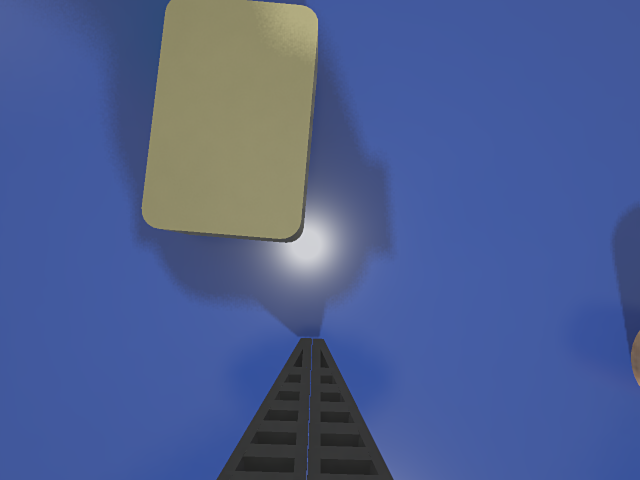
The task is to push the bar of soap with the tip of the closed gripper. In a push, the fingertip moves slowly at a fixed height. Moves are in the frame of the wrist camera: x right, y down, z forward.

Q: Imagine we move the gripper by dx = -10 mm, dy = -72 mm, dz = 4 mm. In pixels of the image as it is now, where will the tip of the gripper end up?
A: (287, 166)

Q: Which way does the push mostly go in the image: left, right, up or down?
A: up

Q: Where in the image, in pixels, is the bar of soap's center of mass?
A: (240, 128)

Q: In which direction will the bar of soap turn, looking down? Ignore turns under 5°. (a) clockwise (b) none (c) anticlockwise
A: c
